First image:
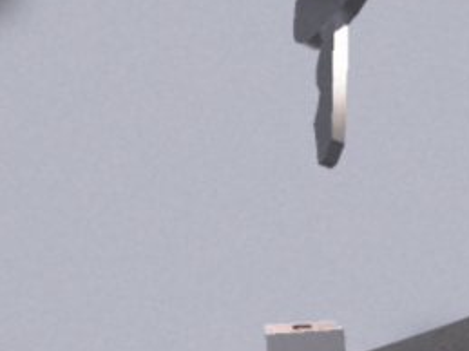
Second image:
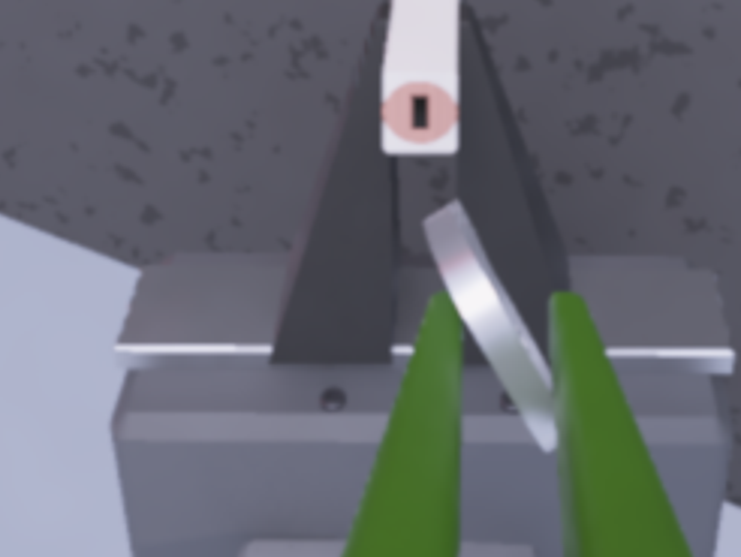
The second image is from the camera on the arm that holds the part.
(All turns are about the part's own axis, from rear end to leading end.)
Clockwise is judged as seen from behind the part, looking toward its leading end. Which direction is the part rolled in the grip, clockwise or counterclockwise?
Counterclockwise

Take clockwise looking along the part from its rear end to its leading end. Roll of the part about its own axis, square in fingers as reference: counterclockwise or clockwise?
Counterclockwise

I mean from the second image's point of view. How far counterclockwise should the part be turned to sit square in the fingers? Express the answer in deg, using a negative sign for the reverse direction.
-30

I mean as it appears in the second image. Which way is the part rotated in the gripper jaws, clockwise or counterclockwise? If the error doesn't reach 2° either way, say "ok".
Counterclockwise

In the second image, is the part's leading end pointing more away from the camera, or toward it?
Away
